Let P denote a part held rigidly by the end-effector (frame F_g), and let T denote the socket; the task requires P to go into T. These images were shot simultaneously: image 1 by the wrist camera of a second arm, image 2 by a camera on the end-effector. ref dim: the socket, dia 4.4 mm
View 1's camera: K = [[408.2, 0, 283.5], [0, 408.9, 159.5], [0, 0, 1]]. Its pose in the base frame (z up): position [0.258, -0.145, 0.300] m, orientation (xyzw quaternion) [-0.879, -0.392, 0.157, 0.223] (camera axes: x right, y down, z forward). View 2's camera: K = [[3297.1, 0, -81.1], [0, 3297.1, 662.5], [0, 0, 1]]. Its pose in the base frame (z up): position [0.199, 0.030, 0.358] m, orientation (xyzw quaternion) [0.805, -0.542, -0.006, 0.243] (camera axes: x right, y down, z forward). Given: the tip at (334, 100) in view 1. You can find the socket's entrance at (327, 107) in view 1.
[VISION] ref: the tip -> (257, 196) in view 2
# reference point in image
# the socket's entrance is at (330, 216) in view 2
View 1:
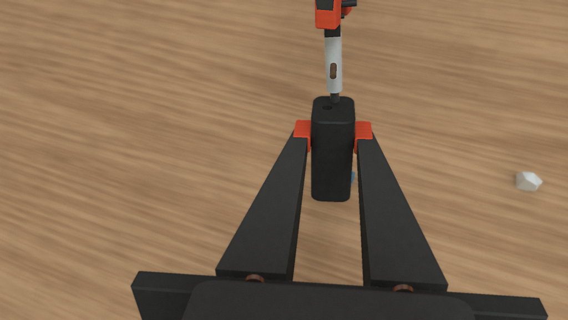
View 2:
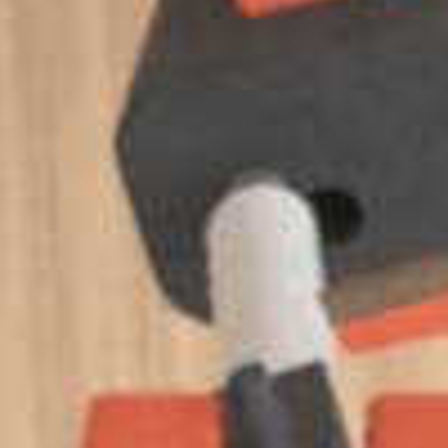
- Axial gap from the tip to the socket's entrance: 1.4 mm
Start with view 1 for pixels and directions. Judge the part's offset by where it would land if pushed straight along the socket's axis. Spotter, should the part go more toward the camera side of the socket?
Yes
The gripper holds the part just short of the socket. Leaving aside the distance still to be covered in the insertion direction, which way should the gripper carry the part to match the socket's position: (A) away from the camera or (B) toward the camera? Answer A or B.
B
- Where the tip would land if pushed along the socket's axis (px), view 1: (334, 103)
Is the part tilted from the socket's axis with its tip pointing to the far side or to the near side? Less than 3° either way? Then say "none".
Far side
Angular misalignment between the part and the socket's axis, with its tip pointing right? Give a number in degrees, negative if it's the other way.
+3
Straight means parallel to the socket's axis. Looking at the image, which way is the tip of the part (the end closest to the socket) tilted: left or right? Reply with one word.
right
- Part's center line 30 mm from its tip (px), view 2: (281, 411)
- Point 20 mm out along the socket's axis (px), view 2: (307, 348)
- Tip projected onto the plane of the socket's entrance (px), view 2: (258, 188)
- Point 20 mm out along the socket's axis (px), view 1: (328, 63)
